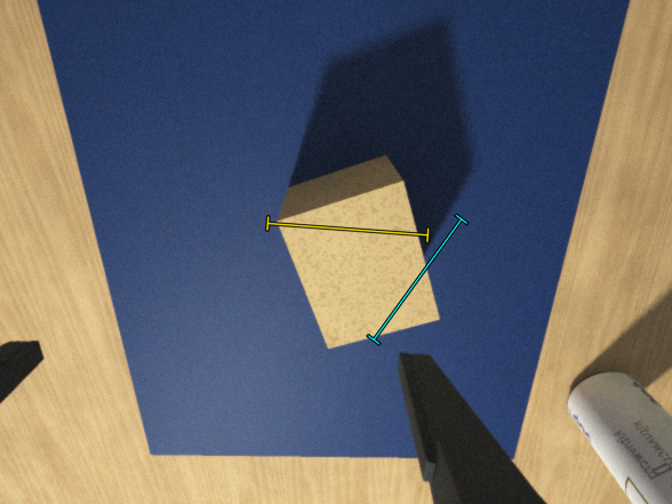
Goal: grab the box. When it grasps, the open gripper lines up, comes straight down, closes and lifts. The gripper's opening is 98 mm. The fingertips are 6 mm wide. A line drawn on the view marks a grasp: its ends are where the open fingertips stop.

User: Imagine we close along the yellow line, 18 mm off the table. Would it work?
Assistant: Yes
